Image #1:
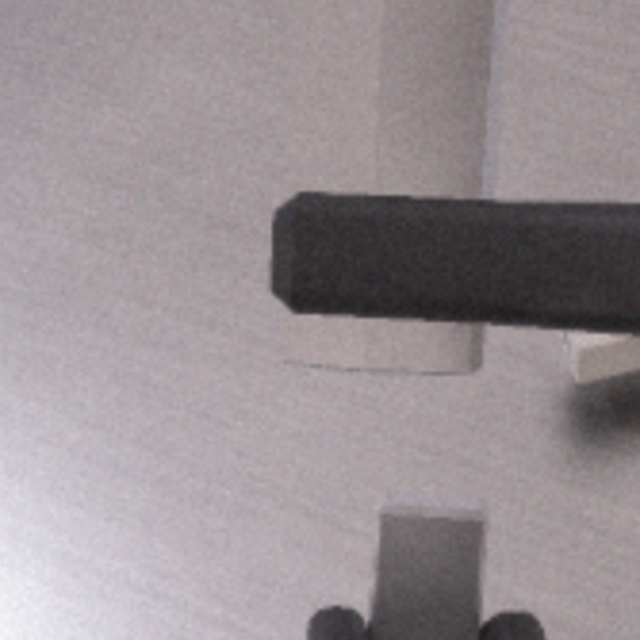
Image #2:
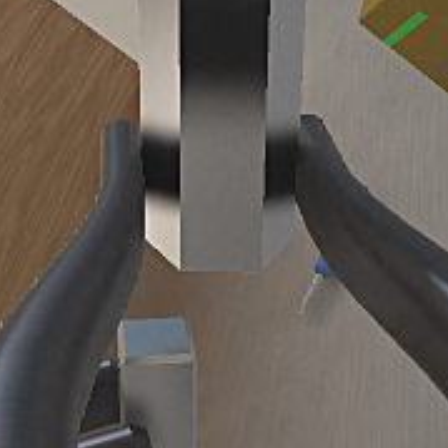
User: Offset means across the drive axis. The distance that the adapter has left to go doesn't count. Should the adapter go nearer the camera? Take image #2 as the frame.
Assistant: Yes
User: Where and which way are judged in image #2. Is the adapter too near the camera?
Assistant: No
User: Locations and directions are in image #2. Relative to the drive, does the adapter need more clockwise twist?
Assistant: Yes.
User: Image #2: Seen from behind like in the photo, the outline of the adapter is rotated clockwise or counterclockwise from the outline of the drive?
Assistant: counterclockwise
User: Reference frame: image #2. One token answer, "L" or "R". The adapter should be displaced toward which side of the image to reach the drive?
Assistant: L
